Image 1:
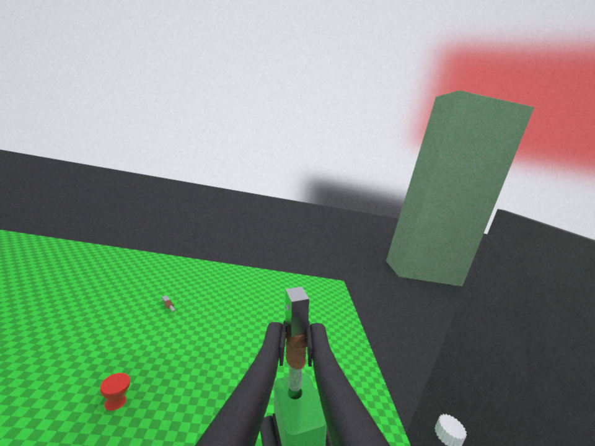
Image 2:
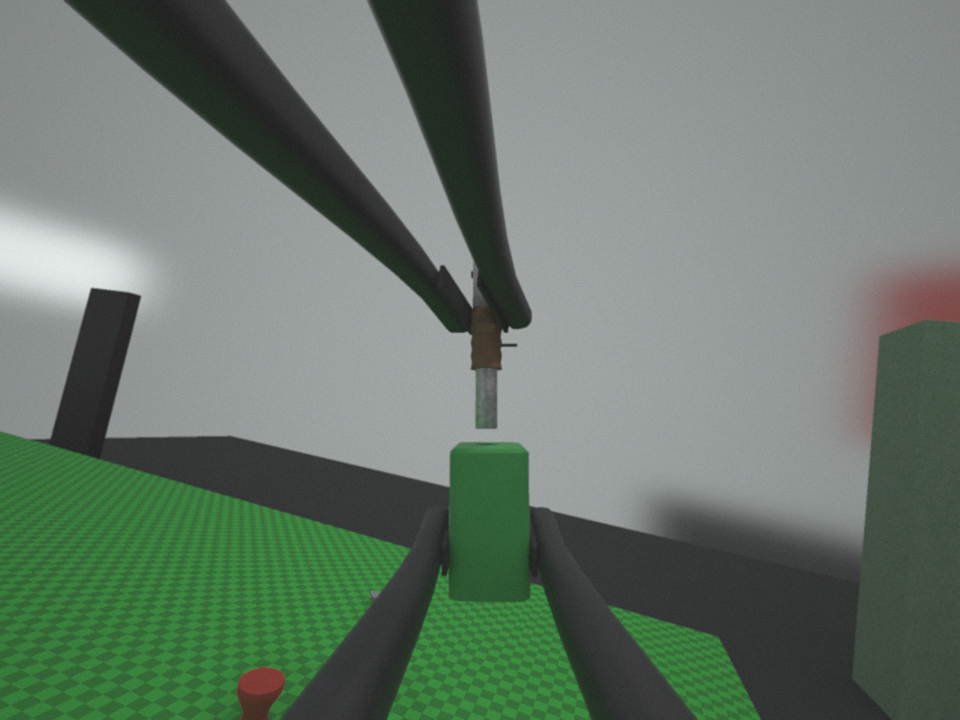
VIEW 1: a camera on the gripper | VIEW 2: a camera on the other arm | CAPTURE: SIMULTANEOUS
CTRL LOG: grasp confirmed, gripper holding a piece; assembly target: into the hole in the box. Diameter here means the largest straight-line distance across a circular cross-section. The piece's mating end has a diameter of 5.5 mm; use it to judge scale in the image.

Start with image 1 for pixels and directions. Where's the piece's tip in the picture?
(295, 385)
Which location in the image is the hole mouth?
(295, 392)
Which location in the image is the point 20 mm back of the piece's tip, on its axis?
(295, 347)
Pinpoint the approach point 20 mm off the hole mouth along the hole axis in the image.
(295, 355)
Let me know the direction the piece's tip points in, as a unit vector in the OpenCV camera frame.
[-0.02, 0.95, 0.32]
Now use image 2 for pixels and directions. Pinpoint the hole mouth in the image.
(486, 444)
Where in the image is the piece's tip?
(486, 428)
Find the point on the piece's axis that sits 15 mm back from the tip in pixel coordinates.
(486, 367)
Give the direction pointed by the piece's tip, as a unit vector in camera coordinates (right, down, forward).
[0.00, 0.99, -0.12]
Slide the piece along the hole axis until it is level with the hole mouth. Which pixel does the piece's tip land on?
(486, 444)
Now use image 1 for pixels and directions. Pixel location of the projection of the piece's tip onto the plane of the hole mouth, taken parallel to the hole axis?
(295, 392)
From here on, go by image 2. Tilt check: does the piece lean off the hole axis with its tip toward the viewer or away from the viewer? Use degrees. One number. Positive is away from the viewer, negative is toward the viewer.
0
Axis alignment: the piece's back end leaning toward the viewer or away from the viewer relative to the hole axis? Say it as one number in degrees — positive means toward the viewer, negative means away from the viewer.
0
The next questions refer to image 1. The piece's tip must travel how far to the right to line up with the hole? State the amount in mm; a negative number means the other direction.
0.0
